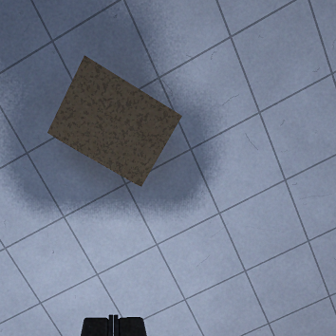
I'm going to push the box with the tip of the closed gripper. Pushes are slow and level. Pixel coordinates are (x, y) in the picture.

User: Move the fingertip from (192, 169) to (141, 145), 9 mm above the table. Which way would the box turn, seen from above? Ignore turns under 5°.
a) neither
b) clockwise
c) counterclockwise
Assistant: a
